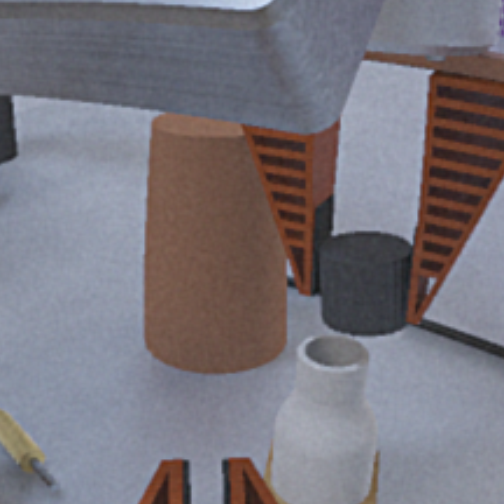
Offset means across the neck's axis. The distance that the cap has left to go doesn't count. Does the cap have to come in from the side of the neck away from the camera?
Yes

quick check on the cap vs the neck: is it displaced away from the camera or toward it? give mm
away from the camera, 6.0 mm

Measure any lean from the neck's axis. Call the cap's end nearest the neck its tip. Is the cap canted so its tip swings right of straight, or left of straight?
Right

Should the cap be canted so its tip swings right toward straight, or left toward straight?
Left

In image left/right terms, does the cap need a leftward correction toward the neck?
Yes
